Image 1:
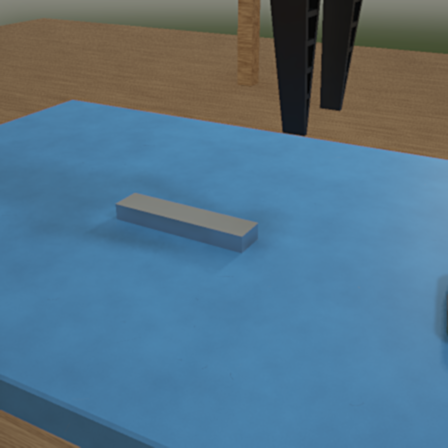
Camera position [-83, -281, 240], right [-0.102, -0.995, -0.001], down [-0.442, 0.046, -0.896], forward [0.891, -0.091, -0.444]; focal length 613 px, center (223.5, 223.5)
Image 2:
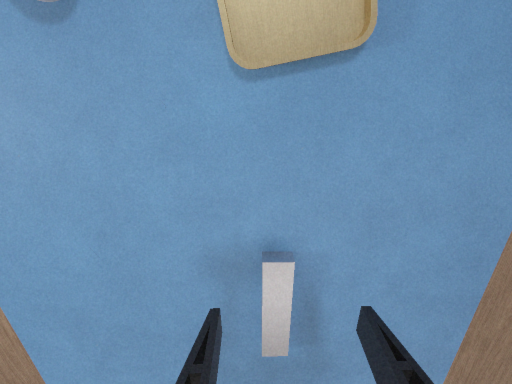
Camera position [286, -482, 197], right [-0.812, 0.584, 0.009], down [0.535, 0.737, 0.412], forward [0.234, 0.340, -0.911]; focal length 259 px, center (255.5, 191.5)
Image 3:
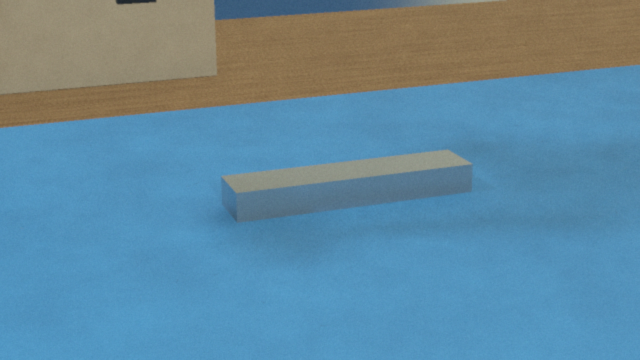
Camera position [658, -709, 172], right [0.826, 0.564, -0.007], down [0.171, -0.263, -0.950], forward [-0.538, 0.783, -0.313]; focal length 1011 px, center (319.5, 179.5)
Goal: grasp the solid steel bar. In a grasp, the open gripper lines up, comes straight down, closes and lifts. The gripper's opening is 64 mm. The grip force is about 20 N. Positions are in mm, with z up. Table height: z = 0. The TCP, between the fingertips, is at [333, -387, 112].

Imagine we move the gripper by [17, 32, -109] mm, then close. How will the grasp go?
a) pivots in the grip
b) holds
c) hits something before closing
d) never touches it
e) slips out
d
